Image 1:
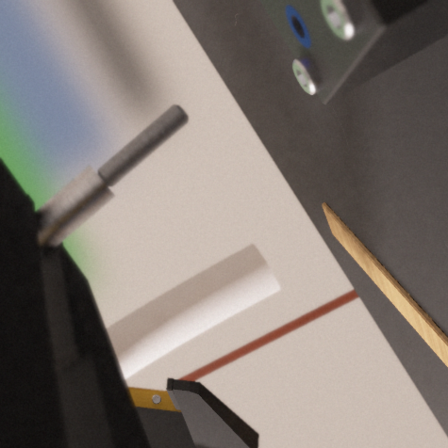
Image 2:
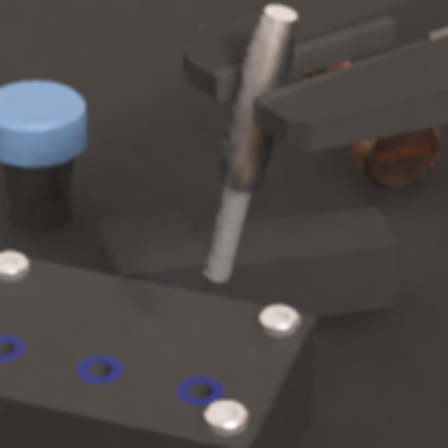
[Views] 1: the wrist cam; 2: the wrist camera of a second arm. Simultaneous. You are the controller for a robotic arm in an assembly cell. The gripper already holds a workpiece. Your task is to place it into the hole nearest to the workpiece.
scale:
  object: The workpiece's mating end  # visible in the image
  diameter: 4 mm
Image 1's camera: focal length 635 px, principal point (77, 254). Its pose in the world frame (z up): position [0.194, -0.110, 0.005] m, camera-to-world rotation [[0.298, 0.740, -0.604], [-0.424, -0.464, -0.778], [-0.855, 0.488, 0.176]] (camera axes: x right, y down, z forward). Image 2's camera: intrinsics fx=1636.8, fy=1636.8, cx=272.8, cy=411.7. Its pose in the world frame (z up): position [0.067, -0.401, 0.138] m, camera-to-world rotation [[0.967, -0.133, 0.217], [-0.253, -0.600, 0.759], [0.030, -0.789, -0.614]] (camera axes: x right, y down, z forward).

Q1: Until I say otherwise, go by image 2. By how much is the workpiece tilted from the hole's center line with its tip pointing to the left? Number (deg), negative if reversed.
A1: 11
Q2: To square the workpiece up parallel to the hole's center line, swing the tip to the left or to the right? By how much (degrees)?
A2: Right, 11°
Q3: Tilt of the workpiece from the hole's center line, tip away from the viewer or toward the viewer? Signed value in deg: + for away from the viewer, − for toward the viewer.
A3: 1
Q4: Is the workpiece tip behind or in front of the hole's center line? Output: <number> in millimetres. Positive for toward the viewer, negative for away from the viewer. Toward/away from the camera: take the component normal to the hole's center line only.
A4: 0
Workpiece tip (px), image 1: (183, 111)
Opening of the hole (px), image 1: (298, 26)
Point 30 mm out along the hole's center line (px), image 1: (139, 121)
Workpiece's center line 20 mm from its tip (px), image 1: (93, 187)
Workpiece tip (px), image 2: (215, 277)
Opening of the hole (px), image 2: (200, 390)
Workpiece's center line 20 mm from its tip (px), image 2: (242, 168)
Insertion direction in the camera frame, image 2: [-0.03, 0.79, 0.61]
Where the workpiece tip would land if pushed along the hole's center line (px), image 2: (214, 392)
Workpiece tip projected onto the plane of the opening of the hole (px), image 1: (306, 38)
